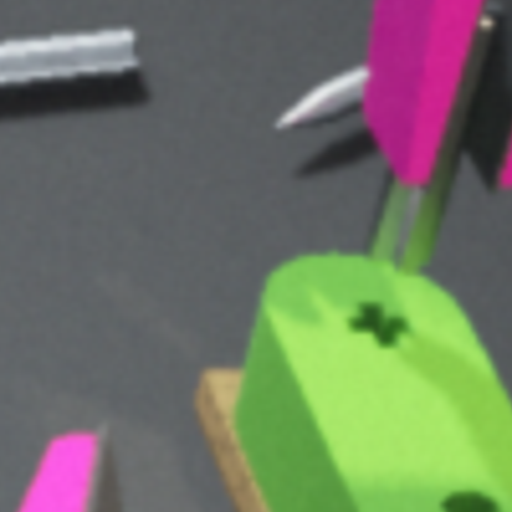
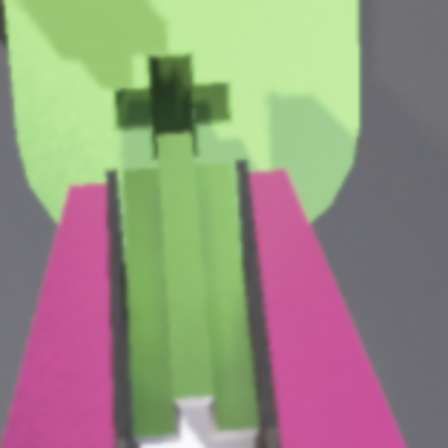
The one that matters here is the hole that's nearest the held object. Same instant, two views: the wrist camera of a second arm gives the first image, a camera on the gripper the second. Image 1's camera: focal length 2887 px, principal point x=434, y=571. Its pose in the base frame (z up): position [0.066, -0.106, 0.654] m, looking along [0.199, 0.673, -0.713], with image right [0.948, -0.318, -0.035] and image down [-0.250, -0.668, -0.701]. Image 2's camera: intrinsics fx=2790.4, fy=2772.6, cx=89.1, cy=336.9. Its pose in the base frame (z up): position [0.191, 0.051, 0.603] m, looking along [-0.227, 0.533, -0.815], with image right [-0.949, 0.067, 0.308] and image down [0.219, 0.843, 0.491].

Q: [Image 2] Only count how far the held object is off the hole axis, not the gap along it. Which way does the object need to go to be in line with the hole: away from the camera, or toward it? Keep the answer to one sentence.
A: It needs to go toward the camera.
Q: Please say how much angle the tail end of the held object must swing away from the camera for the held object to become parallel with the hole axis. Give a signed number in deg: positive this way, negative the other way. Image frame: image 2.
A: 0
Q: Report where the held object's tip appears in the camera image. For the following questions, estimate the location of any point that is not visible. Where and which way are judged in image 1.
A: x=395, y=258
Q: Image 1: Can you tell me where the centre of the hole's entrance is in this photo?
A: x=380, y=324
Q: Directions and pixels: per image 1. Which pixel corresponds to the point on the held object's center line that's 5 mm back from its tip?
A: x=406, y=223
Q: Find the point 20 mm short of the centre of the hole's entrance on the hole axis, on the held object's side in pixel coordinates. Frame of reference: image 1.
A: x=422, y=185
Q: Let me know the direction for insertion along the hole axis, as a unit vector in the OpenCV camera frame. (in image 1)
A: [-0.25, 0.74, 0.62]
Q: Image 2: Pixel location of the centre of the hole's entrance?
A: x=172, y=106
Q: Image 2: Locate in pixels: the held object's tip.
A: x=177, y=178
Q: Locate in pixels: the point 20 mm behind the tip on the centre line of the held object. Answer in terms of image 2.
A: x=188, y=328
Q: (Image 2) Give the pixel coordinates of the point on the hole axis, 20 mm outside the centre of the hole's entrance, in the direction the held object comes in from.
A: x=182, y=244
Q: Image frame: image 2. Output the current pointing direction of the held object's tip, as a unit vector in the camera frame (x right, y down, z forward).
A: [-0.01, -0.53, 0.85]
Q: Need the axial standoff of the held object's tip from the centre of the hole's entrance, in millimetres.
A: 9 mm
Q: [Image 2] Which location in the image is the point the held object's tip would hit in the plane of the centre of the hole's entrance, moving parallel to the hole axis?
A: x=173, y=119
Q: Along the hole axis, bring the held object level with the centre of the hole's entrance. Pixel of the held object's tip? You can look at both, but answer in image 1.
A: x=377, y=319
